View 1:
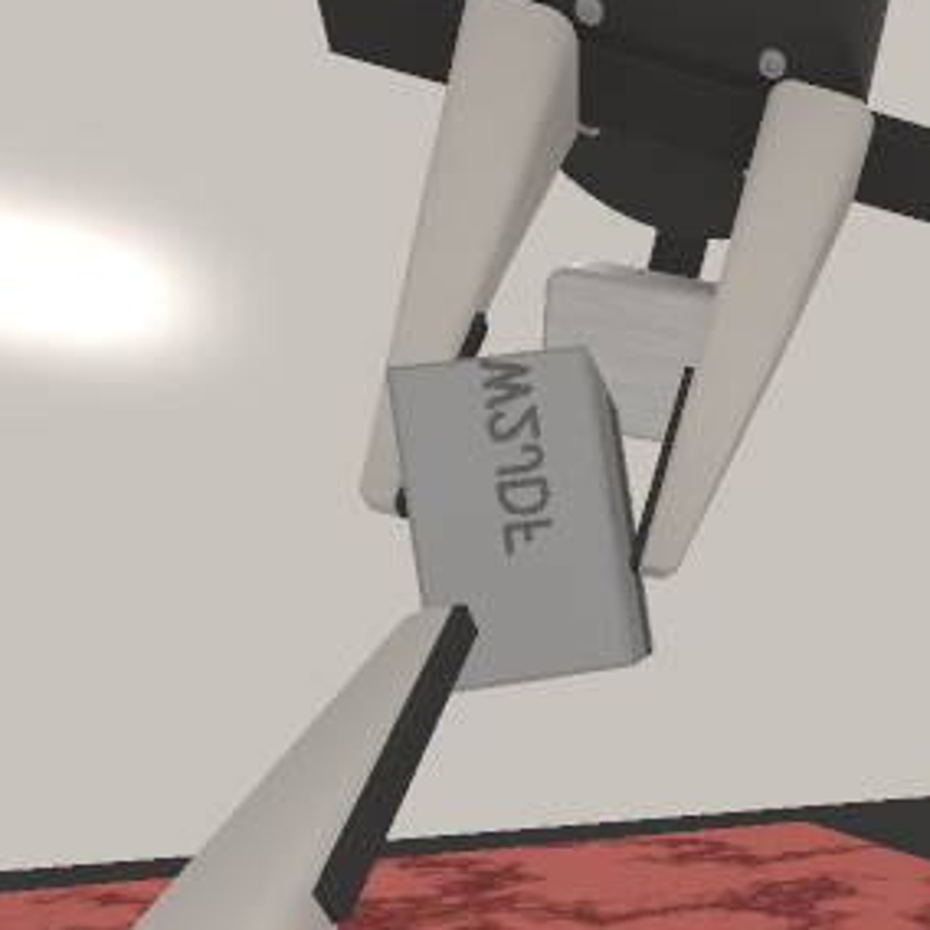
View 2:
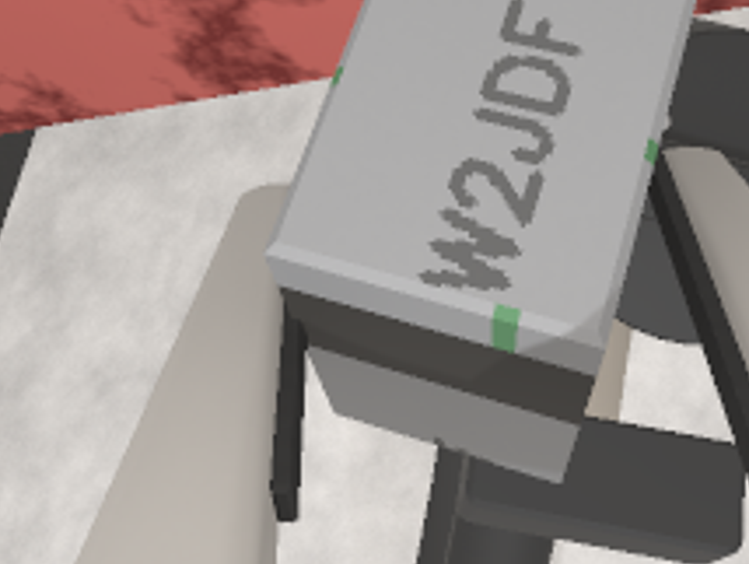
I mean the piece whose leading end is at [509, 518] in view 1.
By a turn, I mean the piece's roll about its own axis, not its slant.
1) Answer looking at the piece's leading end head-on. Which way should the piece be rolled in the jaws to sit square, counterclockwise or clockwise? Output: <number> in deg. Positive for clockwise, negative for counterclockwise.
22

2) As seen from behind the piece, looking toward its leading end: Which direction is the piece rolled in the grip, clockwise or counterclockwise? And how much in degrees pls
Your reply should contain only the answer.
clockwise, 22°
